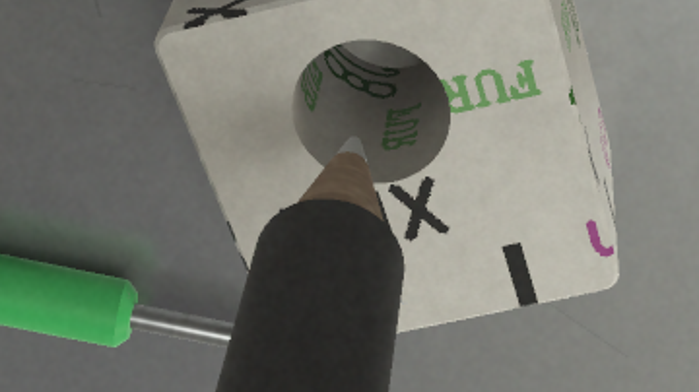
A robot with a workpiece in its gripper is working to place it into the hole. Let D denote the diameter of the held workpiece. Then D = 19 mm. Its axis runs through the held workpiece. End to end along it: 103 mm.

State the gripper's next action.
Shift the workpiece 1.6 mm right. Then guide it straight in.
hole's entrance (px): (371, 113)
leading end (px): (354, 142)
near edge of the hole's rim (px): (385, 41)
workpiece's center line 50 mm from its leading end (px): (314, 339)
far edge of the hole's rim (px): (357, 181)
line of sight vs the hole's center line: 27.1°
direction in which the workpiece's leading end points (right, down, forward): [0.00, -0.59, 0.81]
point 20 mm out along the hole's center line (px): (358, 179)
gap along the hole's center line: 7.4 mm
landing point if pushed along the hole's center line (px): (359, 118)
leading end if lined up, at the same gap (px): (366, 137)
